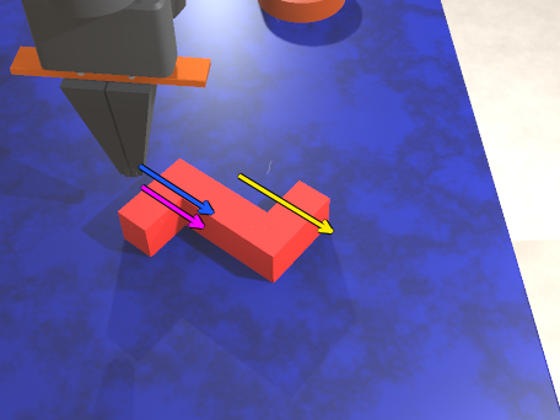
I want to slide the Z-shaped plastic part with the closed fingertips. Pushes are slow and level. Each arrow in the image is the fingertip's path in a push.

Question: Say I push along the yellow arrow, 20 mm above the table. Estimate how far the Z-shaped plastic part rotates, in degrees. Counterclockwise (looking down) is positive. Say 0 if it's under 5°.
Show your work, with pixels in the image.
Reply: The push goes from [240, 176] to [330, 231].
In the image, it goes mostly right.
The center of mass is at [225, 218].
The push's line passes above the center of mass.
Pushing right, above the center of mass, turns it clockwise.
Answer: -23
